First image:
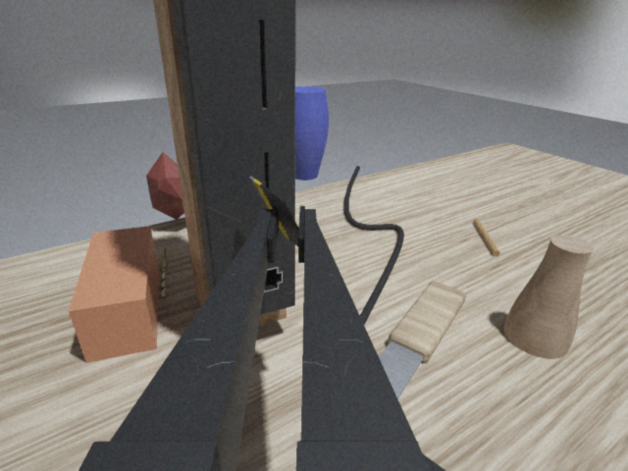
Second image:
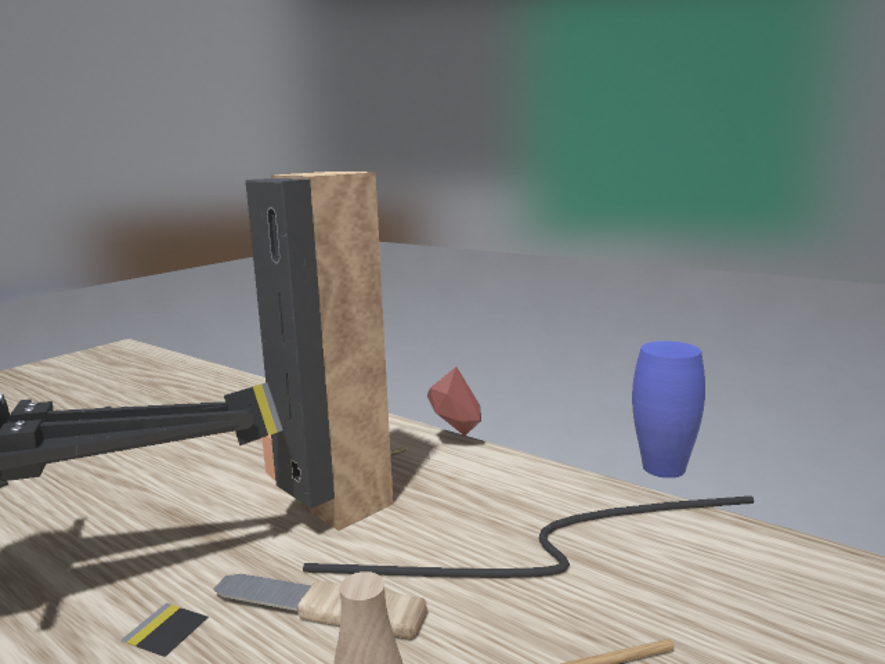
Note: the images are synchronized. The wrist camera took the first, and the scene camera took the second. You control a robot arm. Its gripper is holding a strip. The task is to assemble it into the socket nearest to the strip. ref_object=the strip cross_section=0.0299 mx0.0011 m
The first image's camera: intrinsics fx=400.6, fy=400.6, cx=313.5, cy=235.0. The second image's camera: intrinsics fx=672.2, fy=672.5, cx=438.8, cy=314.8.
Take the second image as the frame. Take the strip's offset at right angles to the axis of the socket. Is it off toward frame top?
No
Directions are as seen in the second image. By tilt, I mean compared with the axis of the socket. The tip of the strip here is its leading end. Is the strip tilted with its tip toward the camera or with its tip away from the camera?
It's tilted 6° with its tip away from the camera.
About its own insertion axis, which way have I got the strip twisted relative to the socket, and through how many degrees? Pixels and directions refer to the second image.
Counterclockwise, through 25 degrees.
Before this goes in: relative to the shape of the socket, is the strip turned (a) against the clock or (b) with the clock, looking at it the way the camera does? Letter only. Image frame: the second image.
a
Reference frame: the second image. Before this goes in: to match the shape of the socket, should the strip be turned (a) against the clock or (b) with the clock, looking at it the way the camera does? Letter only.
b
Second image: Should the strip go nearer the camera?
Yes
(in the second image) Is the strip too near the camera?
No
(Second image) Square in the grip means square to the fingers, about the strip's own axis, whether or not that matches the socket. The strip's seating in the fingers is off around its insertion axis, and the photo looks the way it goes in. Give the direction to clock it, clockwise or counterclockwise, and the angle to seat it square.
clockwise, 25°
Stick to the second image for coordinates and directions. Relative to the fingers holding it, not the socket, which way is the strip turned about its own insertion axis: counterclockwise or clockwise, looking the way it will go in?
Counterclockwise
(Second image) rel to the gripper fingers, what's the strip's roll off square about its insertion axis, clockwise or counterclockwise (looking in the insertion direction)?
counterclockwise
